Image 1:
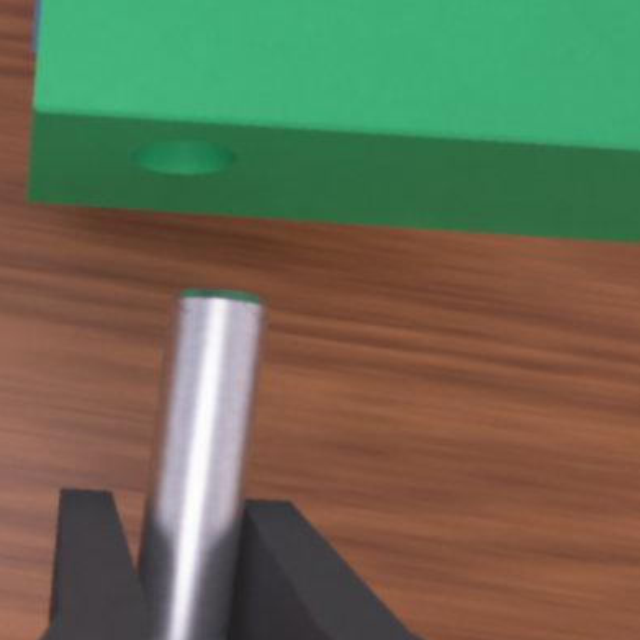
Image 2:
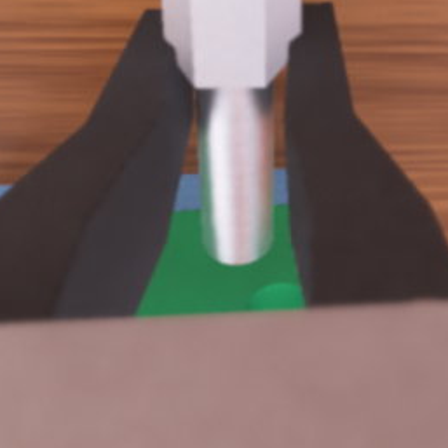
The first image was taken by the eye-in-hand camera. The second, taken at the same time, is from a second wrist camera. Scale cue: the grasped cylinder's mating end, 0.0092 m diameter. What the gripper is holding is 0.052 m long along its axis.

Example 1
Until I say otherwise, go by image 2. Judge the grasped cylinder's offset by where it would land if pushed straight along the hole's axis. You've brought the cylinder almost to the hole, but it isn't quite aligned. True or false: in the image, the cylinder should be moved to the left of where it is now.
False
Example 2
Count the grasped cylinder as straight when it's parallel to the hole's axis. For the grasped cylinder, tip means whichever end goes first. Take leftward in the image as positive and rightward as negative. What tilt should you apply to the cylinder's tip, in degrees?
-2°
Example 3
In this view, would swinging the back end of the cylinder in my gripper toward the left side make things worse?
No
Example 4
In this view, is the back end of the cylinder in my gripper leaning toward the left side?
No
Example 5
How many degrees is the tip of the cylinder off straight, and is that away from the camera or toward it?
4°, toward the camera
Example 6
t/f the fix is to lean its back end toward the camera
true
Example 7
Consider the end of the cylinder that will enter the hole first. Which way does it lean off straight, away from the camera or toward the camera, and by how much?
Toward the camera, 4°
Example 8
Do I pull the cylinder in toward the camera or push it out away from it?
Pull it in toward the camera, 4.1 mm.
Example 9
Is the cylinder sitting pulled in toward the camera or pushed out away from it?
Pushed out away from the camera, 4.1 mm.
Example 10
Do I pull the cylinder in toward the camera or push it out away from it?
Pull it in toward the camera, 4.1 mm.
